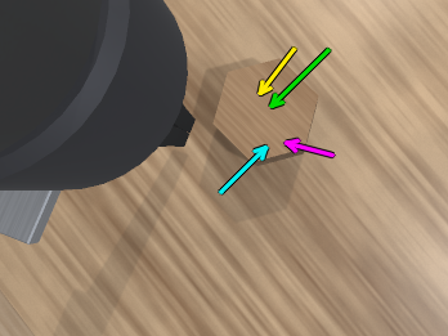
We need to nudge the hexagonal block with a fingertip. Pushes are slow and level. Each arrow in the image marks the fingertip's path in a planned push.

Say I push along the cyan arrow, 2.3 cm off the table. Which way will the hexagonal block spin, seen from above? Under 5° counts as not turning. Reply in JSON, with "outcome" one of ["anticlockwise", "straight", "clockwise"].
{"outcome": "anticlockwise"}
